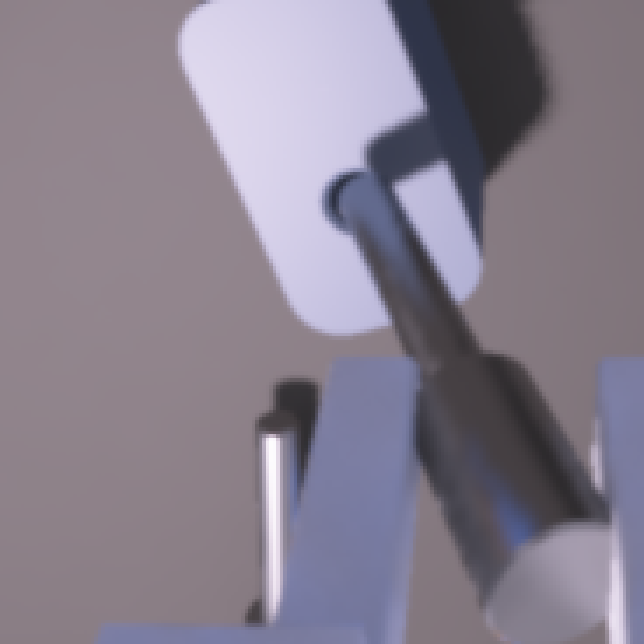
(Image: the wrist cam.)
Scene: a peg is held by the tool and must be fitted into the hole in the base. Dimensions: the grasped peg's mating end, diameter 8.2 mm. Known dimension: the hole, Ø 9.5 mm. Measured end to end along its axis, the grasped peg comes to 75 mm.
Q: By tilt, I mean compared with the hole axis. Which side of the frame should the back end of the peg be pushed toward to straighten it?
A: Left
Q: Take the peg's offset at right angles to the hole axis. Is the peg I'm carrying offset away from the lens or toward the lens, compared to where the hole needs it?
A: It's offset toward the lens.
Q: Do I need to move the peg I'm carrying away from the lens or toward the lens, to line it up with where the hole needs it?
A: I need to move it away from the lens.
